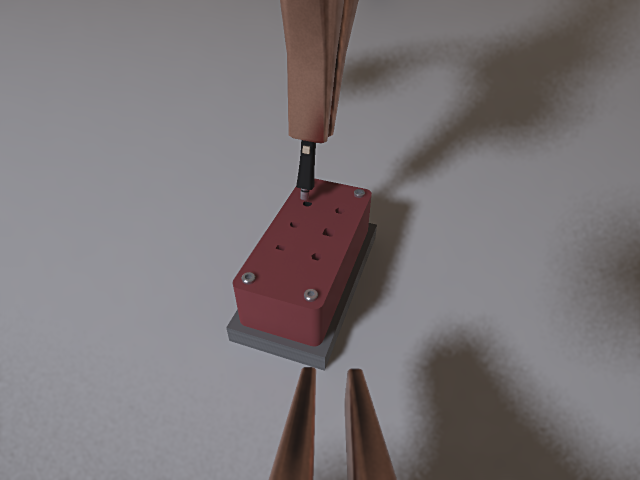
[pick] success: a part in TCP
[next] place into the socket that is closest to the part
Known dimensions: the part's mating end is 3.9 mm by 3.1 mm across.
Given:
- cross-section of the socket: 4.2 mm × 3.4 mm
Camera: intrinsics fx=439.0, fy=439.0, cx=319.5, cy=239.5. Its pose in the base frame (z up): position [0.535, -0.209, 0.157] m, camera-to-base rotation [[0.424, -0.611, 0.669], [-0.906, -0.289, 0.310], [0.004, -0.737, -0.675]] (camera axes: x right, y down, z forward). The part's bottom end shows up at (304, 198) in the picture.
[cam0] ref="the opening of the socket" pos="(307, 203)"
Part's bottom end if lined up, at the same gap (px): (307, 199)
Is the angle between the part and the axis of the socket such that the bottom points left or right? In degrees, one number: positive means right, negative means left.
-5
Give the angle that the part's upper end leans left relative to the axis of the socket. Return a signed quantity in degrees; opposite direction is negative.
-5
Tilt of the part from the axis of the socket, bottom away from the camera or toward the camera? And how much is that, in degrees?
Toward, 11°
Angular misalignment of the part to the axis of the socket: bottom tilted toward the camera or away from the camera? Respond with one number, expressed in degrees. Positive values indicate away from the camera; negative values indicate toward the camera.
-11
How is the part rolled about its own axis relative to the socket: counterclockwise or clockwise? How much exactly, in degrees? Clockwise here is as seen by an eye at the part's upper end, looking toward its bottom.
Can't tell exactly from this view: somewhere between 22° clockwise and 23° counterclockwise. I'd look again from closer, or from another side.
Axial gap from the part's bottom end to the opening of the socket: 0.26 cm
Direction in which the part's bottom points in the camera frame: [-0.09, 0.85, 0.52]
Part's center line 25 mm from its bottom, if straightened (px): (303, 150)
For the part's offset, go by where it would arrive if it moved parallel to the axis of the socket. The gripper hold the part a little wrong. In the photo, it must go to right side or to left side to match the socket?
Right side
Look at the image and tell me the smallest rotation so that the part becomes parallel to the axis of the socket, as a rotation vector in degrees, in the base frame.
[0, -12, 0]
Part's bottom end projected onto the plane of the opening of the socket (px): (304, 203)
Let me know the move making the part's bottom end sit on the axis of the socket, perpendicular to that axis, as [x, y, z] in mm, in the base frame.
[0.2, -1.4, 0.0]
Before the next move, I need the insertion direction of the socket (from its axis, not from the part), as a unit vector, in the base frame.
[0.00, 0.00, -1.00]
